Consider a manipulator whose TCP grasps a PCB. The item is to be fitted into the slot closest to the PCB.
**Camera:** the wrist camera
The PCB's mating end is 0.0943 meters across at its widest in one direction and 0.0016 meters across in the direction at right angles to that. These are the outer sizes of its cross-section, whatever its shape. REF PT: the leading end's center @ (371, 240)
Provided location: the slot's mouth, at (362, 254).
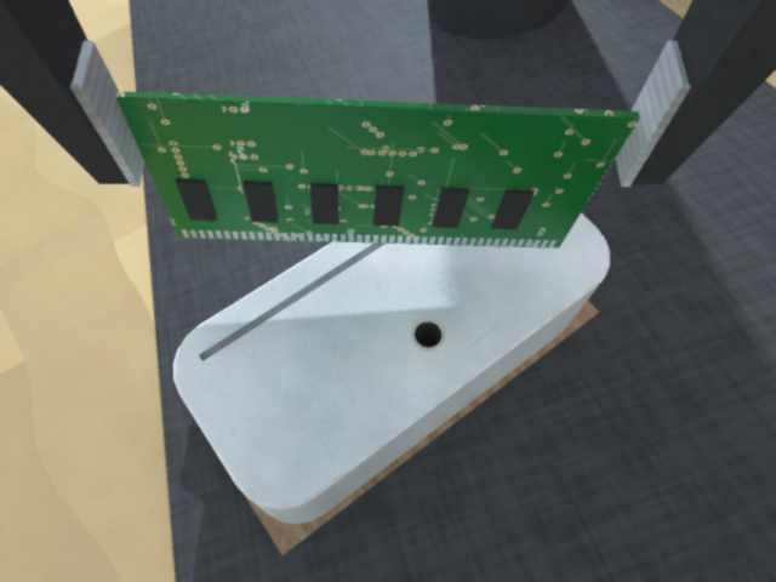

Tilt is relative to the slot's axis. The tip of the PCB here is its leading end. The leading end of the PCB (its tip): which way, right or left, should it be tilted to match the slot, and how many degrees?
Right, 2°
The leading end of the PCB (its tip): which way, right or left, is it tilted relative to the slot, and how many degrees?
Left, 2°
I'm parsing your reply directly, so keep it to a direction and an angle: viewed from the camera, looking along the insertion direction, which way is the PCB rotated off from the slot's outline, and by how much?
clockwise 37°
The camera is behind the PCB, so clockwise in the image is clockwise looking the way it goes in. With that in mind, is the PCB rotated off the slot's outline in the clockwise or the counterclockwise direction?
It's rotated off in the clockwise direction.
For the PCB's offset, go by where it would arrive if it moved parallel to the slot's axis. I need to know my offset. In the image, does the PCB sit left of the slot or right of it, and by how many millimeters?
Right of it, 2.5 mm
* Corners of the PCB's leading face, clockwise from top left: (190, 232), (548, 242), (549, 248), (189, 238)
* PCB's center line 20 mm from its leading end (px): (375, 195)
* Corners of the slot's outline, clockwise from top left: (205, 350), (491, 167), (496, 172), (209, 356)
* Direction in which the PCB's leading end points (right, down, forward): [-0.06, 0.44, 0.90]
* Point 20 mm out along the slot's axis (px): (361, 213)
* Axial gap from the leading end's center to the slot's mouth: 6.6 mm
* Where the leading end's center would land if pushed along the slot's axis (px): (371, 253)
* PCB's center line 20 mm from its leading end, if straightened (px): (372, 195)
